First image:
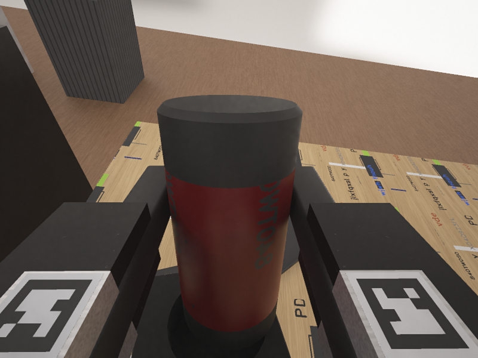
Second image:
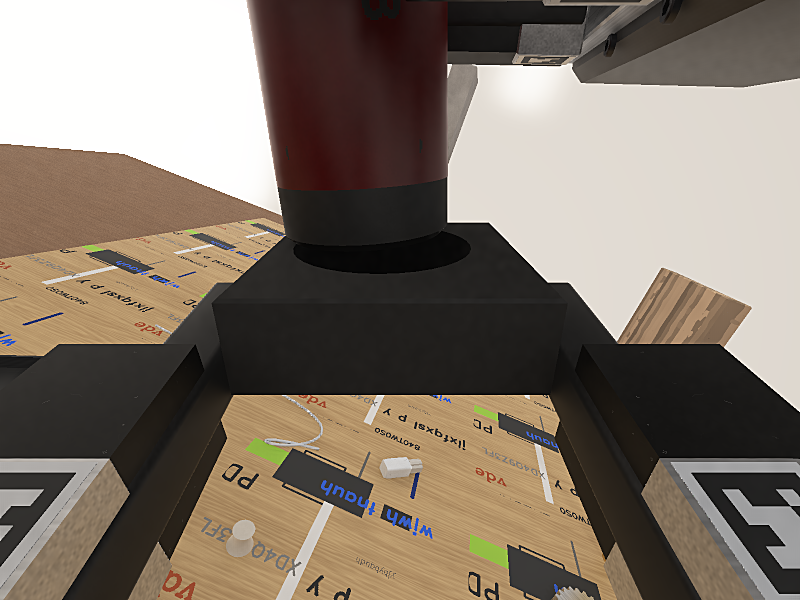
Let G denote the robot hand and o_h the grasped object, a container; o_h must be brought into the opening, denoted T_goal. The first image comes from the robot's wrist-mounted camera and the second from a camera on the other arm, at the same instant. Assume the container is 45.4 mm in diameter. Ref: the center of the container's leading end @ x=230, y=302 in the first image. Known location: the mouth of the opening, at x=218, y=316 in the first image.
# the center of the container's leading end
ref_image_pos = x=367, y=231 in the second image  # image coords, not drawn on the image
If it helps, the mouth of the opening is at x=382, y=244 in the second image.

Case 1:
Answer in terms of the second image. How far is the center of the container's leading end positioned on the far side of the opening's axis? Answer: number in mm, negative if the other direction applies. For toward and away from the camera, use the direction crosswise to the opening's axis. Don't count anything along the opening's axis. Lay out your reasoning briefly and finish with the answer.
The second image: leading end at x=367, y=231, opening at x=382, y=244
The first image: leading end at x=230, y=302, opening at x=218, y=316
Let g be the gap along the axis, d the offset away from the second image's camera, and s the offset to the right in the second image
s ≈ -4.0 mm
In the second image it looks 3.7 mm out along the axis: 0.96 g + 0.27 d + 0.01 s = 3.7
In the first image it looks 6.4 mm across the axis (right is positive): 0.99 d + 0.13 s = 6.4
Solving: g = 1.9 mm, d = 7.0 mm
Answer: 7.0
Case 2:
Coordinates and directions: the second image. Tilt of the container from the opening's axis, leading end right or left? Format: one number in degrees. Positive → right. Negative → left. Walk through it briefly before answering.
Leading end at x=367, y=231
50 mm back along its center line: x=350, y=22
If it were straight, that would be at x=360, y=20
The difference has a component of 10.3 px left
At about 4.28 px/mm, that's 10.3 / 4.28 = 2.4 mm
Its rear end leans asin(2.4 / 50) = 3° that way, so its leading end points right
Answer: 3
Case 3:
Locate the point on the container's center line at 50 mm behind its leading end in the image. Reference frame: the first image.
x=230, y=220
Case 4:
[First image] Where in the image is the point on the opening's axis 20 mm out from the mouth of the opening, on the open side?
x=216, y=289
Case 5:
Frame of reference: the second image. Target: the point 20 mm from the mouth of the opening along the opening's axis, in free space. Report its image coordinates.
x=381, y=167
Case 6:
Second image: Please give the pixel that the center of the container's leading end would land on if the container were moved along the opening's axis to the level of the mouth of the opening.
x=368, y=238
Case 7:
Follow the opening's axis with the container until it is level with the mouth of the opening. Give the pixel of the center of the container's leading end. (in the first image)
x=230, y=305
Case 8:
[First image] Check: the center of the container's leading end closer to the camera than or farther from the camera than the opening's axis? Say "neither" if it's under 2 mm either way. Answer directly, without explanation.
Farther
